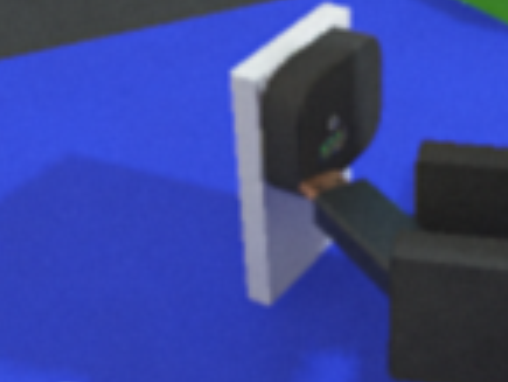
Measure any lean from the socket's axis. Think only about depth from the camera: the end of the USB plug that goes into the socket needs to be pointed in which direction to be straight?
Toward the camera
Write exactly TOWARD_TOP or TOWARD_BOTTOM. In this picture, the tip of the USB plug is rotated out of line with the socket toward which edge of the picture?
TOWARD_TOP
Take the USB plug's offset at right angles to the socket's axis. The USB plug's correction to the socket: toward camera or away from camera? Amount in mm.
Away from camera, 4.7 mm.
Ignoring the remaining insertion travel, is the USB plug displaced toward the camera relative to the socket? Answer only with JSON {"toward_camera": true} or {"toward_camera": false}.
{"toward_camera": true}
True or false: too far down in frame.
True
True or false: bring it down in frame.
False
